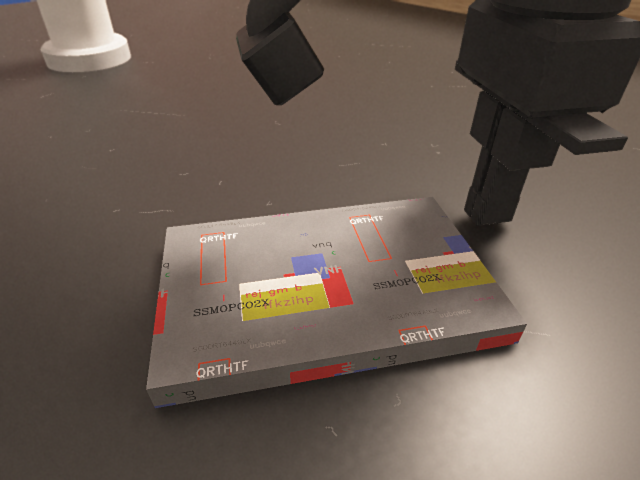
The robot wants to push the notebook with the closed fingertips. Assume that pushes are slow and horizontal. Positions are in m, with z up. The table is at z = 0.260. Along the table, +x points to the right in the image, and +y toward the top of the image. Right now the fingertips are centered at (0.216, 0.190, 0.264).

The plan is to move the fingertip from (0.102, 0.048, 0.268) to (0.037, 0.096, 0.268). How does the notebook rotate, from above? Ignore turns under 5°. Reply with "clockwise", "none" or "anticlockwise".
clockwise
